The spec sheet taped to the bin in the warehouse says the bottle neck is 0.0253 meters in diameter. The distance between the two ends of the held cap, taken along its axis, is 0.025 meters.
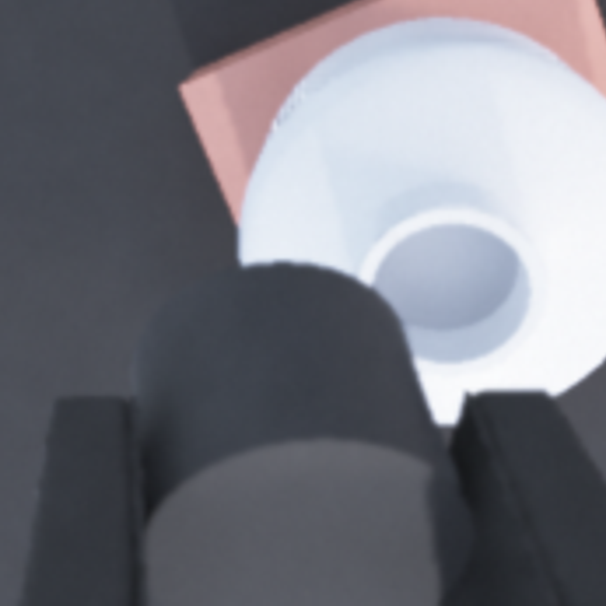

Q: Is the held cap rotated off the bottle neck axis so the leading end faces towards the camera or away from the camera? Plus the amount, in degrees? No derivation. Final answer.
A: towards, 20°
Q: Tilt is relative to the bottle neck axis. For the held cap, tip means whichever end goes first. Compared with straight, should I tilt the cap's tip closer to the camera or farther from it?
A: Farther from the camera.
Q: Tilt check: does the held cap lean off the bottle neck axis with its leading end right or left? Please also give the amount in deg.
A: left, 11°
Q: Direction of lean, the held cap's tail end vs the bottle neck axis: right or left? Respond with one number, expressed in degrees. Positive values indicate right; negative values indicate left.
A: 11
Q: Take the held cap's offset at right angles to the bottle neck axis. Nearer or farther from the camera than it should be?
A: nearer
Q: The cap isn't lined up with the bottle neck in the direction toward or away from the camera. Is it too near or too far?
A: Too near
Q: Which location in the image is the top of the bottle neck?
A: (449, 295)
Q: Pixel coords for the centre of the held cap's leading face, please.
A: (267, 367)
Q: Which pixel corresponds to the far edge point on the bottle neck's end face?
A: (447, 375)
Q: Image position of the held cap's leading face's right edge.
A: (406, 350)
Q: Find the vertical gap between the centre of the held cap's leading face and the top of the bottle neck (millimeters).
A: 40 mm
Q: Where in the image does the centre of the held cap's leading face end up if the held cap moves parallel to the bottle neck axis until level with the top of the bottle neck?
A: (290, 255)
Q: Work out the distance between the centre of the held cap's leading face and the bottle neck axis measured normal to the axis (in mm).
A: 22 mm
